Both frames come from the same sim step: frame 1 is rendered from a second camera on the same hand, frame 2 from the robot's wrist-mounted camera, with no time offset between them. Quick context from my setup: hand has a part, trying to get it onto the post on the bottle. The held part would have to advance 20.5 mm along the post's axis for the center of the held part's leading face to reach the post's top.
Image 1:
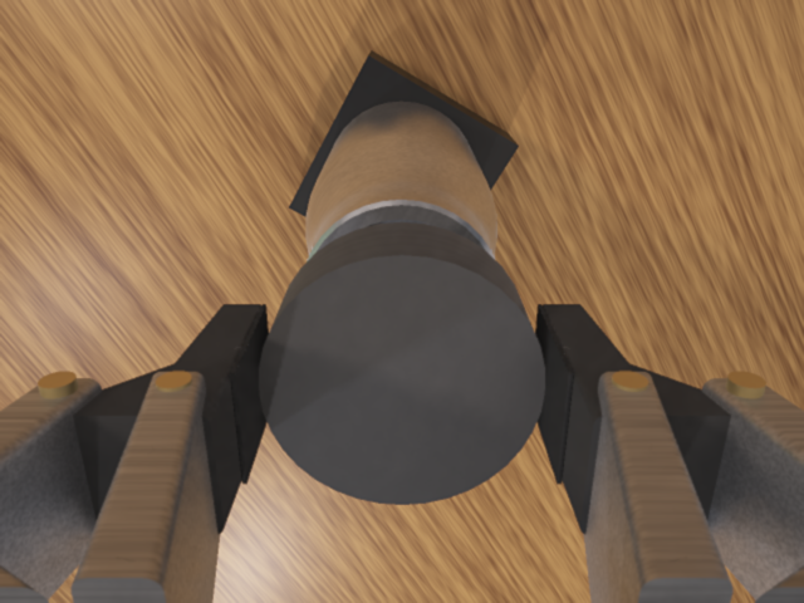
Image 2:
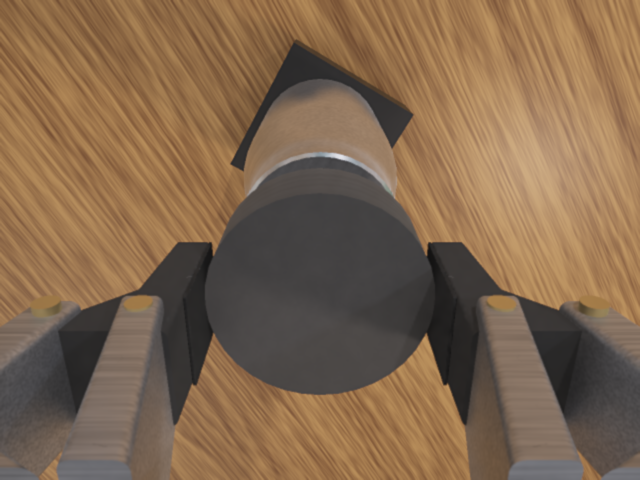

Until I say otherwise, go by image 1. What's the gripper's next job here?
It's lined up and straight, so push it straight on.
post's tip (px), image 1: (401,299)
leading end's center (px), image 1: (402,342)
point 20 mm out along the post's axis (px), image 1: (401,341)
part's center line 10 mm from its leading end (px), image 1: (401,368)
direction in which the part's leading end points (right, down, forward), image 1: [0.00, -0.40, 0.92]
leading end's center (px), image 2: (319,265)
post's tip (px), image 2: (320,232)
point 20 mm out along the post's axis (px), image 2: (320,264)
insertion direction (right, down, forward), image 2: [0.00, -0.39, 0.92]
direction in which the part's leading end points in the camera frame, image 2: [0.00, -0.39, 0.92]
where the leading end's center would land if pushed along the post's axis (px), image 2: (319,232)
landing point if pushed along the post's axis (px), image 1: (402,299)
